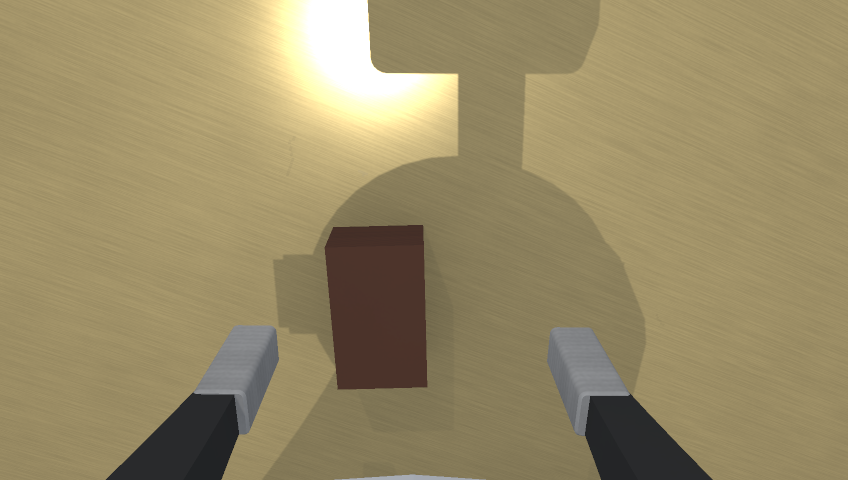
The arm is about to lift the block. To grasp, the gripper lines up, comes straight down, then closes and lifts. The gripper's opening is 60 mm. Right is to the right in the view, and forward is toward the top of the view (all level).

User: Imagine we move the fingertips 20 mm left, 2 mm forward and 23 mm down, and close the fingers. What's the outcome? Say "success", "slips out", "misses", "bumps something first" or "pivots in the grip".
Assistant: misses

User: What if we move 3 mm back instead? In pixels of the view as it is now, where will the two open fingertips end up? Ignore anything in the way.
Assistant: (279, 357) and (546, 358)

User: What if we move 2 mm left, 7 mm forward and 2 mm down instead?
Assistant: (269, 310) and (540, 312)
